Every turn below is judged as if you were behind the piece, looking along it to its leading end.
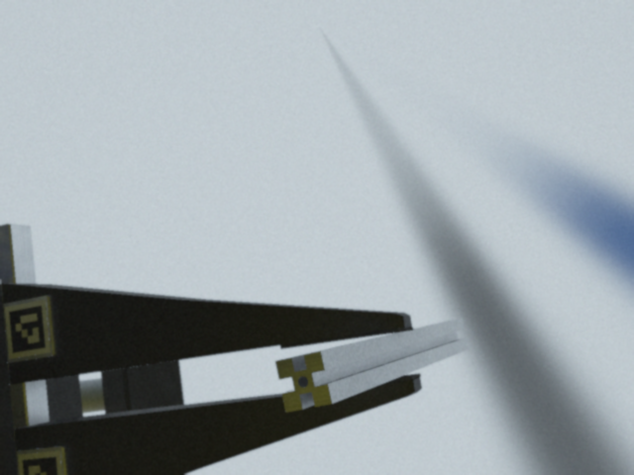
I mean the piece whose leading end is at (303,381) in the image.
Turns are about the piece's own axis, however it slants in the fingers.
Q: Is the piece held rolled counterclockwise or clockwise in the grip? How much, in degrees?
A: 4° clockwise
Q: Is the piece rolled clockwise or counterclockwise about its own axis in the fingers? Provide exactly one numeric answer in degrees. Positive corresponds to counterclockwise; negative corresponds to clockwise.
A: -4
